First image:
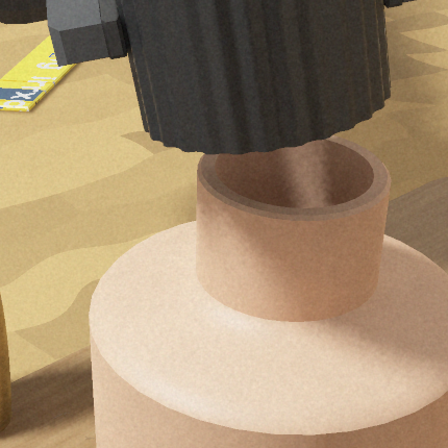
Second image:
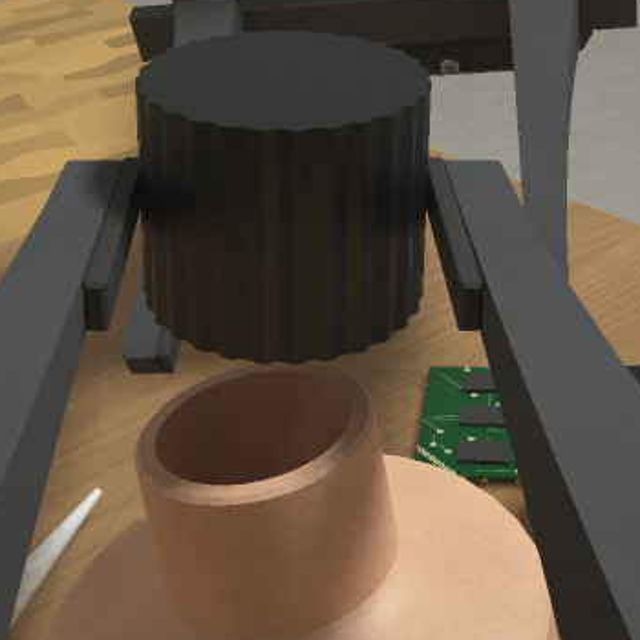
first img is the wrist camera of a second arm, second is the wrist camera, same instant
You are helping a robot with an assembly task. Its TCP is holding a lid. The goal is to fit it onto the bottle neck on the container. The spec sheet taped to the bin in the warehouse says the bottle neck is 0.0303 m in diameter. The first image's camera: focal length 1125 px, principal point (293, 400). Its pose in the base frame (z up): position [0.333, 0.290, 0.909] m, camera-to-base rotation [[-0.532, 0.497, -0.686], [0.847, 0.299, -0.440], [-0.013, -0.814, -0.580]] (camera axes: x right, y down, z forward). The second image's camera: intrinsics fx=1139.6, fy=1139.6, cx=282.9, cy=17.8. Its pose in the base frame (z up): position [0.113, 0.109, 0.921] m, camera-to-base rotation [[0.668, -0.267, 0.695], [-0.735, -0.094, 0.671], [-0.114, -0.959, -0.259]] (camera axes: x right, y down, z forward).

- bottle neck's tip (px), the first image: (294, 169)
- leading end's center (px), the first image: (266, 103)
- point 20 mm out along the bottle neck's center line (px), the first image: (303, 43)
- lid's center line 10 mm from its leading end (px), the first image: (255, 33)
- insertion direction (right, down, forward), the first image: [-0.06, 0.78, 0.62]
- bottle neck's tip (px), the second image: (253, 423)
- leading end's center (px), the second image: (283, 284)
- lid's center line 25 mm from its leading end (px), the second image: (283, 101)
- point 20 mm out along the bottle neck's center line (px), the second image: (222, 274)
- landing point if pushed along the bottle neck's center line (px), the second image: (303, 384)
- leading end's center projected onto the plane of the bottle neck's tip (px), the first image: (261, 192)
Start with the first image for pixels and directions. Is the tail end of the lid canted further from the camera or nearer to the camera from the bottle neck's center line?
further
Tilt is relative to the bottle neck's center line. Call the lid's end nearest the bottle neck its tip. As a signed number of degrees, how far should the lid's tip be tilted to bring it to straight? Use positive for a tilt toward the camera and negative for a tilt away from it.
-3.2°
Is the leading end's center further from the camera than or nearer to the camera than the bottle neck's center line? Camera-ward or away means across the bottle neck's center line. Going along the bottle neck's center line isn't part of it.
nearer
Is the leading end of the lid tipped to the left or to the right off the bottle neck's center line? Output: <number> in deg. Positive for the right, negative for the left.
11.3
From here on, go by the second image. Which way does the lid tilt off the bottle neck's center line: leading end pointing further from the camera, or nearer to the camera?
further
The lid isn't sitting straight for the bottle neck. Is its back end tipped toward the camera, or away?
Toward
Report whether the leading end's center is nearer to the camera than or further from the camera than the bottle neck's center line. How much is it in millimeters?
further, 6.6 mm
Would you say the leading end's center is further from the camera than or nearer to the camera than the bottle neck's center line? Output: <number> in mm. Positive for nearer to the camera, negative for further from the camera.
-6.6
